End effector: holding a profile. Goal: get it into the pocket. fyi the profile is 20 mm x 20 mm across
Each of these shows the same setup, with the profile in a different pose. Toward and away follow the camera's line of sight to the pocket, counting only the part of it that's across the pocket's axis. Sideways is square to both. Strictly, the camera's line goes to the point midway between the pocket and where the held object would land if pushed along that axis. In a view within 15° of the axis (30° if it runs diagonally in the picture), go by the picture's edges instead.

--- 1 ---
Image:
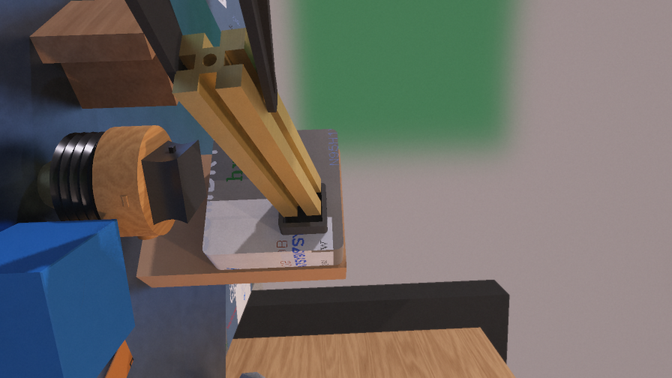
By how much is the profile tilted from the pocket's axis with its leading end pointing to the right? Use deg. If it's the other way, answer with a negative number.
10

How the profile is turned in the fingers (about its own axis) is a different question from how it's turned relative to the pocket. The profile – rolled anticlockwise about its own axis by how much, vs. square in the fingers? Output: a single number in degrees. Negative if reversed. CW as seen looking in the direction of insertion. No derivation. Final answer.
1

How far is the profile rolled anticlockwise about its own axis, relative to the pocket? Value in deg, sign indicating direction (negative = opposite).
-3

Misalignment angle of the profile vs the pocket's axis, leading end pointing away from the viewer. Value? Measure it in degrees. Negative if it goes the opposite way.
5

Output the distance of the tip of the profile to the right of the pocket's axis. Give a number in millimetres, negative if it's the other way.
0.4
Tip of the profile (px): (302, 198)

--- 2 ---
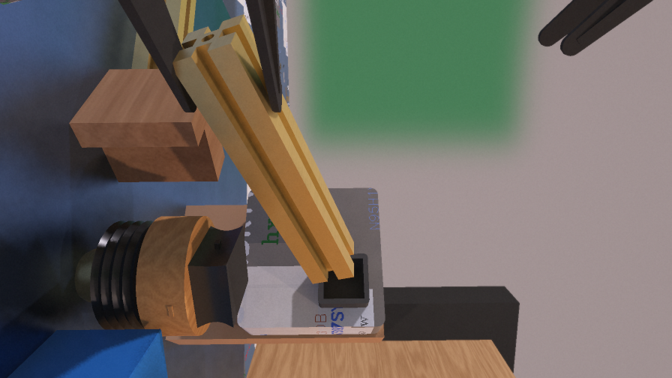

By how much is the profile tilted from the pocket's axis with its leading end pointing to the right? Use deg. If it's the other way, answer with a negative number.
19

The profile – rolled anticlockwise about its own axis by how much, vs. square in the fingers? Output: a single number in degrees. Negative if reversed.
-2

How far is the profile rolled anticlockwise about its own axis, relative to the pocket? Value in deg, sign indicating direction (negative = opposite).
1

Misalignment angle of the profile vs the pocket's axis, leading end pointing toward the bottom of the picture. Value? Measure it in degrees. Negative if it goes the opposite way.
19

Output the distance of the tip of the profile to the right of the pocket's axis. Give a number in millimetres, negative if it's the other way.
-4.8
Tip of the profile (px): (333, 262)

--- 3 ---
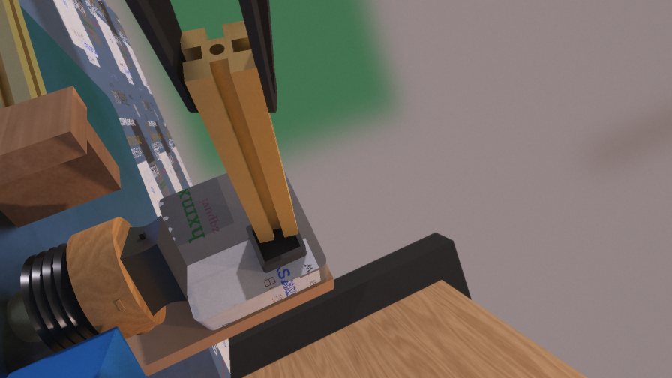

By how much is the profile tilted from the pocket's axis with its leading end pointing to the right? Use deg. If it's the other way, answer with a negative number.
1

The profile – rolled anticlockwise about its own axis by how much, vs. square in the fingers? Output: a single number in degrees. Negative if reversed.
14

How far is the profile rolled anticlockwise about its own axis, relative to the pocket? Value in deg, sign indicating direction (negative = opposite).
-11

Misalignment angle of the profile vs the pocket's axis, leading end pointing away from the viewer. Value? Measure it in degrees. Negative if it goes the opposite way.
-2

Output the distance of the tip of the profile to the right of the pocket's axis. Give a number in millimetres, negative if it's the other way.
2.9
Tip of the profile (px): (276, 221)

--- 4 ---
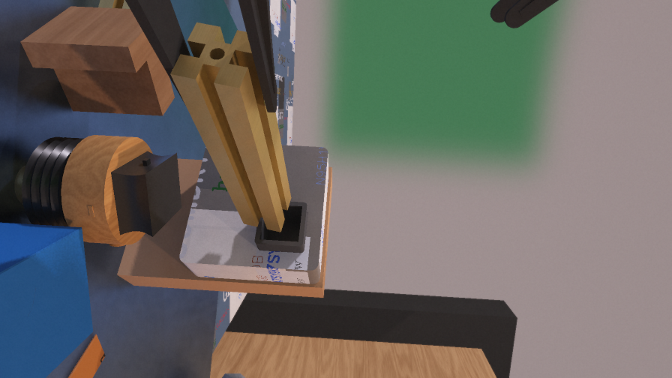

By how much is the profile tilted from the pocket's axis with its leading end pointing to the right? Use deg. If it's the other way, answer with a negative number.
0

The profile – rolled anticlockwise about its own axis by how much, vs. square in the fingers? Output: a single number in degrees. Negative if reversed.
-13

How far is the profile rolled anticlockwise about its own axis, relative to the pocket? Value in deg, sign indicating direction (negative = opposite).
-9

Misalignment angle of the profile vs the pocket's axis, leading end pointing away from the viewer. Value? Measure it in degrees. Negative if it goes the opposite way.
2

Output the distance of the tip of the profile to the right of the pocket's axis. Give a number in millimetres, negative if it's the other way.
-4.9
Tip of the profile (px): (267, 210)

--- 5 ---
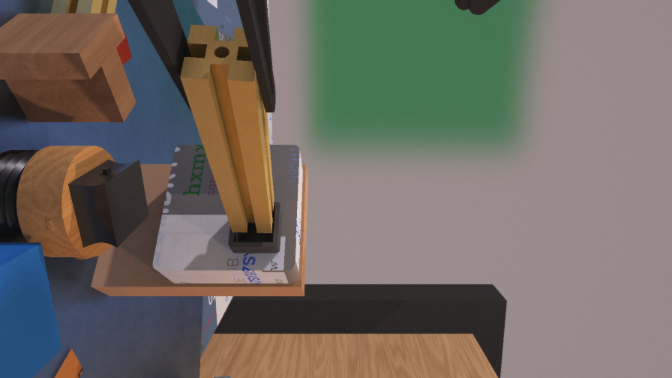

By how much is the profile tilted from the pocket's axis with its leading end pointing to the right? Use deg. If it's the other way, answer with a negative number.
-5

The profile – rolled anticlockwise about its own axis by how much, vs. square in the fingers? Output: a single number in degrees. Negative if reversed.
0

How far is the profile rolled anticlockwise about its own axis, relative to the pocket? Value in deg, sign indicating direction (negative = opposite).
0

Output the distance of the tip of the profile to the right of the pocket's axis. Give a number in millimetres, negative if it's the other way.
1.4
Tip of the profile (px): (253, 214)

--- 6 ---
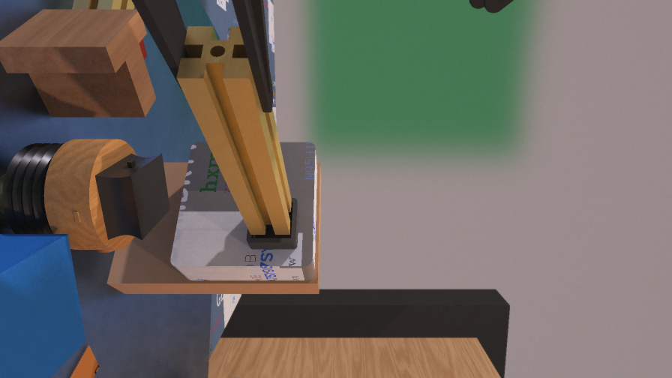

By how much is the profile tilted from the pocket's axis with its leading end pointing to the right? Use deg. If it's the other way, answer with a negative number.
0

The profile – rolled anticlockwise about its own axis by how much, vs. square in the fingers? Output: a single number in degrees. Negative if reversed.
0

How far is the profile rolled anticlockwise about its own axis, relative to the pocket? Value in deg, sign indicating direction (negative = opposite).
0

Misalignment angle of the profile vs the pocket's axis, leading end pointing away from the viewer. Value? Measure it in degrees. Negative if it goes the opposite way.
0

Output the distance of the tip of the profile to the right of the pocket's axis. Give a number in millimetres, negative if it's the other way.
0.0
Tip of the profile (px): (271, 216)

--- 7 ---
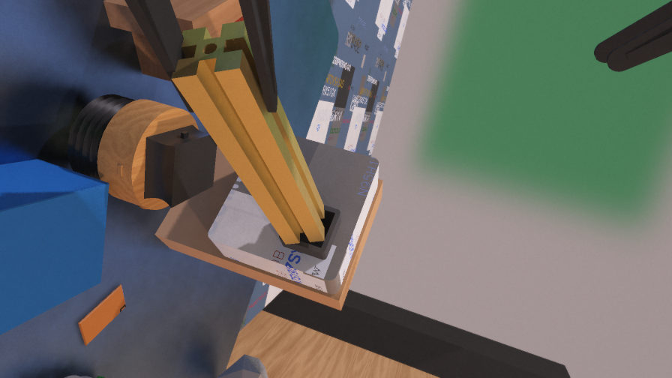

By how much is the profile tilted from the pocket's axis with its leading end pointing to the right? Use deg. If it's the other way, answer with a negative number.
6

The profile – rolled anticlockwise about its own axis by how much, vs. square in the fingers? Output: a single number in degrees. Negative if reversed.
1

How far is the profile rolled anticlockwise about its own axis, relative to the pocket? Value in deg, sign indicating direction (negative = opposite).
22

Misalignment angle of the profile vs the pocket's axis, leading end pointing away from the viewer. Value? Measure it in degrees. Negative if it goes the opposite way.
-4

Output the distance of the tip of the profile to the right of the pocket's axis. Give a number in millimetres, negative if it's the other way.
-2.5
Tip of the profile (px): (305, 224)

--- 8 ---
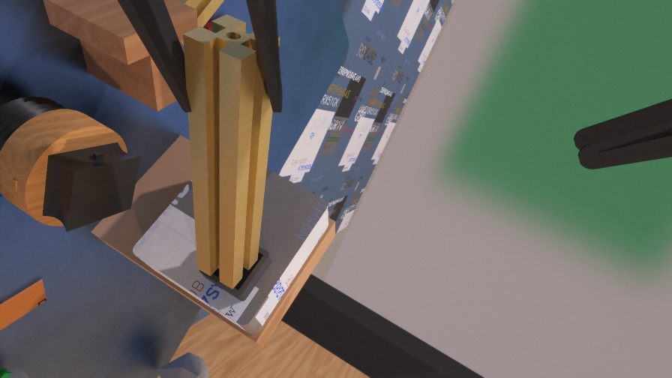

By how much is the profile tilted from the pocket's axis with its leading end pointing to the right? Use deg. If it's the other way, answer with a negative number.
-11

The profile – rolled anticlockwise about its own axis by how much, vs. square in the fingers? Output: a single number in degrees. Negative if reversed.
-27

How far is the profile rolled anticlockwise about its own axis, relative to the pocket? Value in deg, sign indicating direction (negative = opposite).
2

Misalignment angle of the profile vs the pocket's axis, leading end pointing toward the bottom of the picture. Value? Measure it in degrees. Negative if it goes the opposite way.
18

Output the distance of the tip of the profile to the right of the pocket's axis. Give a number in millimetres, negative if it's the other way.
-1.6
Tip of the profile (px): (228, 264)
